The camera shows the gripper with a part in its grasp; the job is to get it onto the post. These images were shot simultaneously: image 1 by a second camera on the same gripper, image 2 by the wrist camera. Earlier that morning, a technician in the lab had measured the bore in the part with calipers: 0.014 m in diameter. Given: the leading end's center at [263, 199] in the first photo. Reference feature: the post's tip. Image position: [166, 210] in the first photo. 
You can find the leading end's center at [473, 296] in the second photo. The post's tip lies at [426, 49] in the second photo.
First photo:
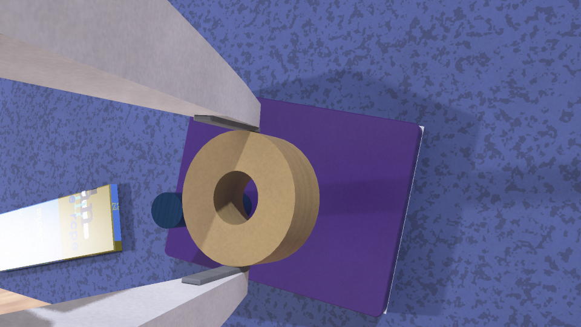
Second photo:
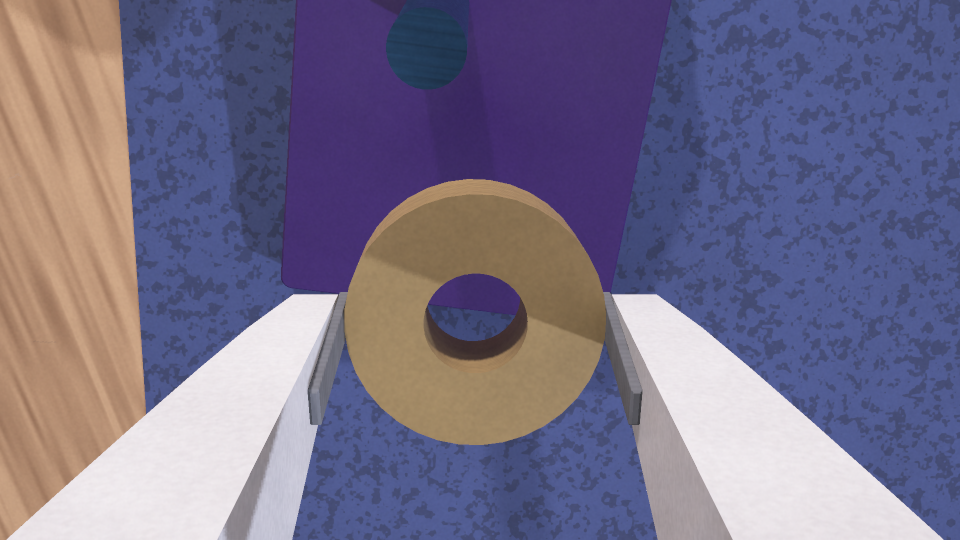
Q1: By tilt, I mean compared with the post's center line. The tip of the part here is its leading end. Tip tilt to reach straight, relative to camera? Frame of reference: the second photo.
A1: 9° toward the camera.
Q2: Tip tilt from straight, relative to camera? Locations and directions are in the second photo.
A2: 9° away from the camera.
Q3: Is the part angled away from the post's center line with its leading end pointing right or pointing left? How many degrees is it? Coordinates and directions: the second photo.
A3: Left, 1 degree
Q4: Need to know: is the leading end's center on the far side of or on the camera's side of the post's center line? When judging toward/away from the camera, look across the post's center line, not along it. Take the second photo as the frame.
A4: Far side
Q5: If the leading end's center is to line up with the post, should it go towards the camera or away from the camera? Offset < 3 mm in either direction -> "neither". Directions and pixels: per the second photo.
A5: Towards
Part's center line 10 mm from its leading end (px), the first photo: [243, 198]
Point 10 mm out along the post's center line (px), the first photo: [147, 211]
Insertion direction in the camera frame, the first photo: [0.35, 0.04, 0.94]
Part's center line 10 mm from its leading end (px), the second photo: [474, 315]
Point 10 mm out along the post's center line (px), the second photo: [422, 61]
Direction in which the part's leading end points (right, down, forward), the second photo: [-0.02, -0.24, 0.97]
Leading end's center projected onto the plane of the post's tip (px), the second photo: [473, 279]
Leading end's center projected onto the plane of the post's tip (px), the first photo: [272, 198]
